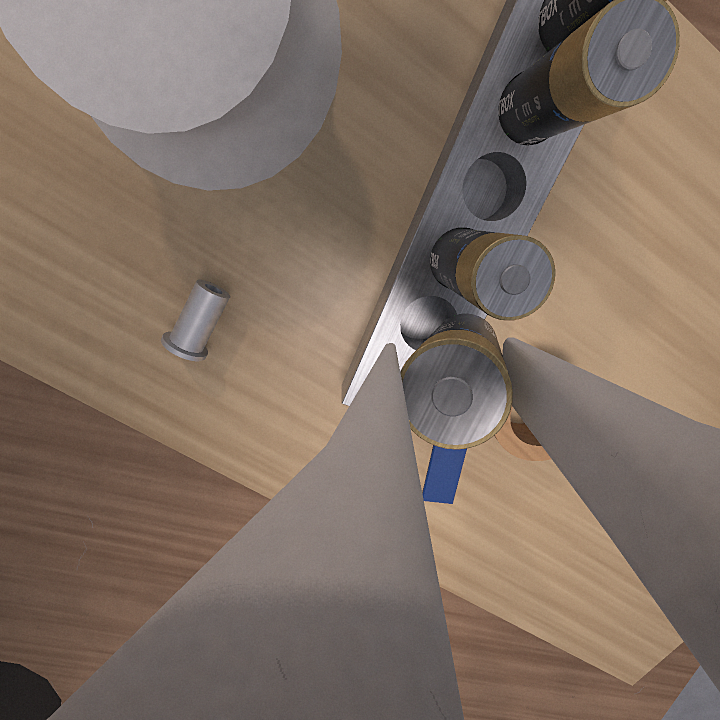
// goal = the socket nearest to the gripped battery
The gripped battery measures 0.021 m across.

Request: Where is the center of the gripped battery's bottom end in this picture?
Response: (464, 344)

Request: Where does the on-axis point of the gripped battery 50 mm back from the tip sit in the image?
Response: (457, 373)

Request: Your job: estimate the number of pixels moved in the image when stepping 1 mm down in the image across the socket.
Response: 2.6

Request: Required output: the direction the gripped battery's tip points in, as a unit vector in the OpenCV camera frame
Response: [0.26, -0.17, 0.95]

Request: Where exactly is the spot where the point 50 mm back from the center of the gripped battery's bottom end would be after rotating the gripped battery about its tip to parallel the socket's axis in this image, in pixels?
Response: (523, 406)

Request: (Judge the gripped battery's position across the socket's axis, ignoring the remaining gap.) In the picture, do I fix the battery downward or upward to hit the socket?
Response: Fix it upward in the picture.

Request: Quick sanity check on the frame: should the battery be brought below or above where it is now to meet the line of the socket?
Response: Above

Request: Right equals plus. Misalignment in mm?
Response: 8.6 mm

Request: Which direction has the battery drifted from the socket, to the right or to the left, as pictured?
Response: It has drifted to the right.

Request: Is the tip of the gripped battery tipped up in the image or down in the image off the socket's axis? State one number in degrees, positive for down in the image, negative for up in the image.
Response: 8.2

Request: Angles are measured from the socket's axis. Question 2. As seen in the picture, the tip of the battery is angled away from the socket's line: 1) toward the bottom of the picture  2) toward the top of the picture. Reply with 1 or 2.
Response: 1

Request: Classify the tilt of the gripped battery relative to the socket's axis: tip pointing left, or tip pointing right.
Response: right

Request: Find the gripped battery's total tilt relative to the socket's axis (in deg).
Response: 19.4°
